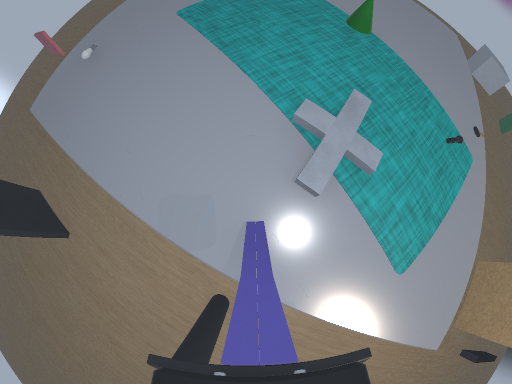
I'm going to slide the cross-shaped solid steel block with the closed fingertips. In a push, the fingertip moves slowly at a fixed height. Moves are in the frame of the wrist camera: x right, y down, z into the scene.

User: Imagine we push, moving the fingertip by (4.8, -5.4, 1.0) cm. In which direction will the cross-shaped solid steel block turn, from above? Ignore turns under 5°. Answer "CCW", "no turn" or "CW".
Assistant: no turn

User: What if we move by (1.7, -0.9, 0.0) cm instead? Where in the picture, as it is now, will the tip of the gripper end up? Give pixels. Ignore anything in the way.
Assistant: (275, 215)

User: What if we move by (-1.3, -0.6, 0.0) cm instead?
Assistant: (239, 218)

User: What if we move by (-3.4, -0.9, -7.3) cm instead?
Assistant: (185, 230)
